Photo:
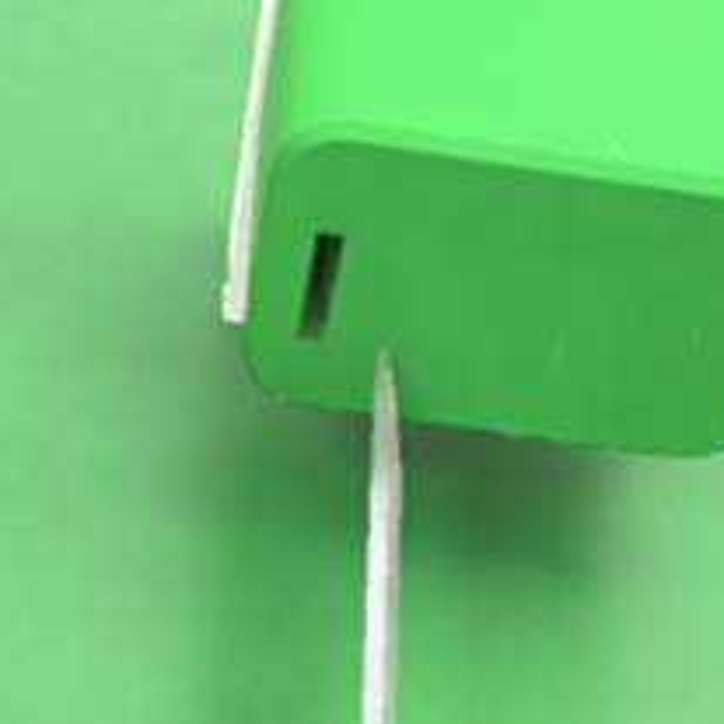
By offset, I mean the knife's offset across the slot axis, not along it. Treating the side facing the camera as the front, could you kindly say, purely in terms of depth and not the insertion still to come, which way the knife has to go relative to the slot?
Toward the front

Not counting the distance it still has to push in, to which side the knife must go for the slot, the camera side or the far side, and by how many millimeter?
To the camera side, 11.3 mm.

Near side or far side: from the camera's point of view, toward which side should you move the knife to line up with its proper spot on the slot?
Near side

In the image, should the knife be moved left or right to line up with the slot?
Left

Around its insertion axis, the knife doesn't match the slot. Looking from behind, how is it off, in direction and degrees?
Counter-clockwise by 18°

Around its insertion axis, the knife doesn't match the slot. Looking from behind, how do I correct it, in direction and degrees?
Clockwise by 18°

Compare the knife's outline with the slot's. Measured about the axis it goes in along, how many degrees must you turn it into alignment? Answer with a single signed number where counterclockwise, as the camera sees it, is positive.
-18 degrees
